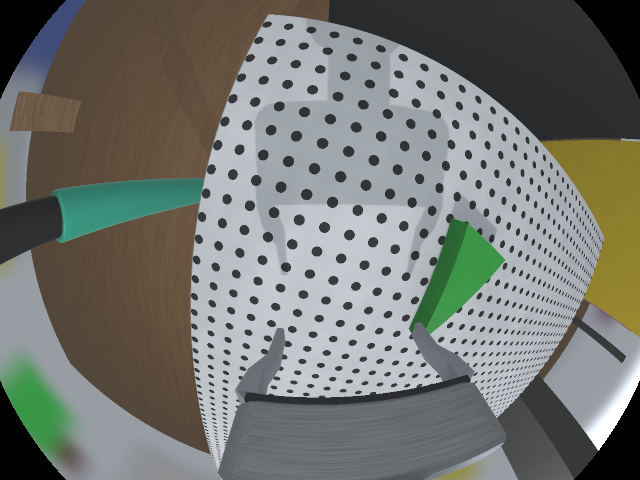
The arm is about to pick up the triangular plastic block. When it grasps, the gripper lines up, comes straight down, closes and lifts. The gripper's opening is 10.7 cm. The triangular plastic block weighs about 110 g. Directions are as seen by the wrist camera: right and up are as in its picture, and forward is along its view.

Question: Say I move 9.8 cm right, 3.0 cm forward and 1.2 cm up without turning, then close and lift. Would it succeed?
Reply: Yes.

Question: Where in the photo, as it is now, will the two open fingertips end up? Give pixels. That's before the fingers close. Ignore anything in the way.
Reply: (393, 308) and (478, 297)
